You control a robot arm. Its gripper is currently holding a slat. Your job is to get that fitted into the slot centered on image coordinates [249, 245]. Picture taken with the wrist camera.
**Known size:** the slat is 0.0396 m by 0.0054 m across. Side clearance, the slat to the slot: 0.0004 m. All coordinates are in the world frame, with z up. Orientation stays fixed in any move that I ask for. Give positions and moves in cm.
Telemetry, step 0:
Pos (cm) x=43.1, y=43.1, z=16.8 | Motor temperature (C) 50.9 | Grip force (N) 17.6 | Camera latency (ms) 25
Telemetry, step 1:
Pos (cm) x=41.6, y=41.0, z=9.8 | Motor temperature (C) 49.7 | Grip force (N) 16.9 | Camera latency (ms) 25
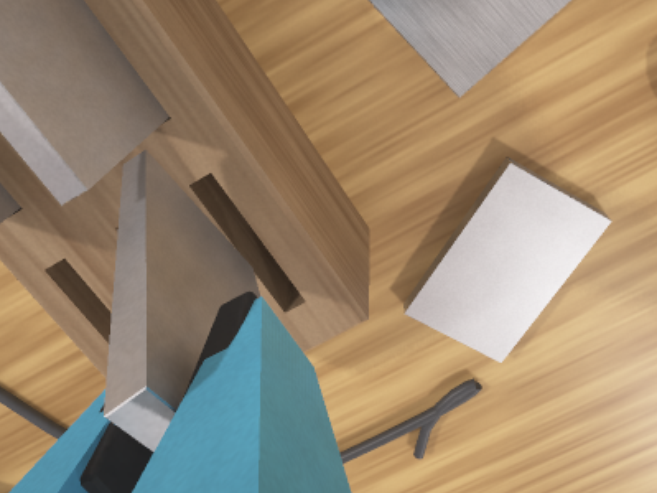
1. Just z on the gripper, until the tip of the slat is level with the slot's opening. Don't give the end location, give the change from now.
x=0.0, y=0.0, z=-0.8
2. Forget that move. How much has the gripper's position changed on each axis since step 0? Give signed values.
x=-1.5, y=-2.1, z=-7.0
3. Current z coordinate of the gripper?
9.8 cm
